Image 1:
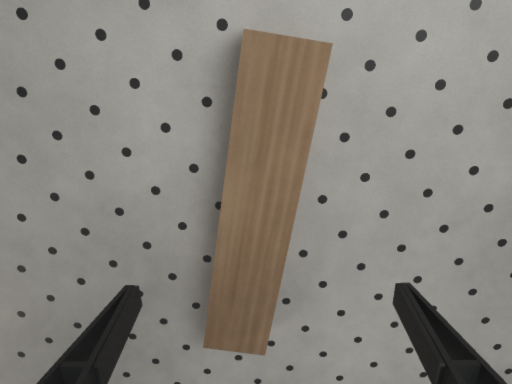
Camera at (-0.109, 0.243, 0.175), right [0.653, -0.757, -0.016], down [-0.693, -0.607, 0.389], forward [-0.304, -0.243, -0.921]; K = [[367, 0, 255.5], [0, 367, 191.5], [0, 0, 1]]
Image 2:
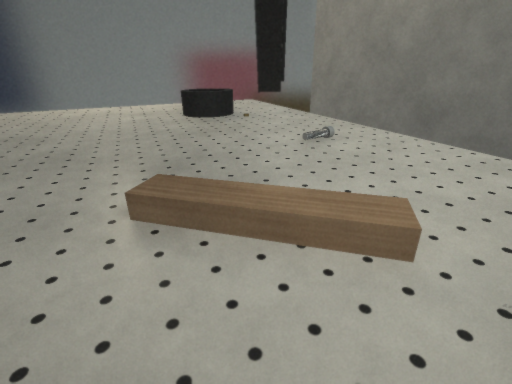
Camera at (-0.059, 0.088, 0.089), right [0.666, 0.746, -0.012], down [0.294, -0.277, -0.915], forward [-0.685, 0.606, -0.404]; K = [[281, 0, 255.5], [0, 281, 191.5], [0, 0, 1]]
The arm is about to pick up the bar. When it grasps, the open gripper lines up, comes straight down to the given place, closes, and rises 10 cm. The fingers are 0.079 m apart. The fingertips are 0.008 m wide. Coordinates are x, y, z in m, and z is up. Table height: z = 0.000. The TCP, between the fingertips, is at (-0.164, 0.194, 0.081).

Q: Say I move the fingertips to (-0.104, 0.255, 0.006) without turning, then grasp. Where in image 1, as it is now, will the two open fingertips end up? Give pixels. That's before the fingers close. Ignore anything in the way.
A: (154, 9) and (346, 4)

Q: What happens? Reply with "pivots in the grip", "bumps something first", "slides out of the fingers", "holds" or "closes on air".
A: closes on air
